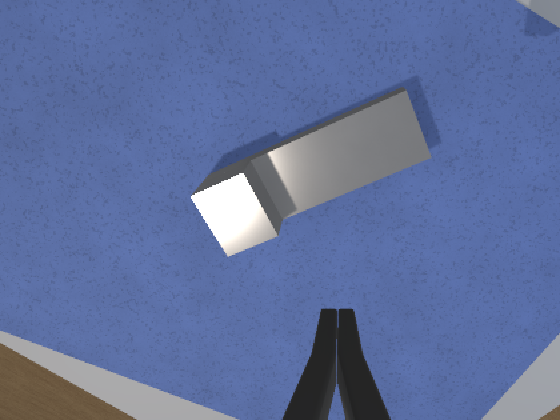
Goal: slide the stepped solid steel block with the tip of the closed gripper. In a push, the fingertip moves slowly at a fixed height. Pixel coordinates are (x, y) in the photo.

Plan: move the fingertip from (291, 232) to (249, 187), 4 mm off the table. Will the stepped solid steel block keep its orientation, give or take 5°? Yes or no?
No
